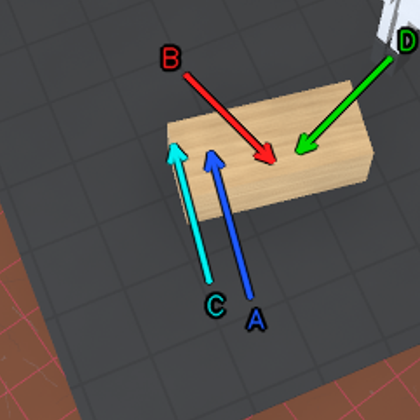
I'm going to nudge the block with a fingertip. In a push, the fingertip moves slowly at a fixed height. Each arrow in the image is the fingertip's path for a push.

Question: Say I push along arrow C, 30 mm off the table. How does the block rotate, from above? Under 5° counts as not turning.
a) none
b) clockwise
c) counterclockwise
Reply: b
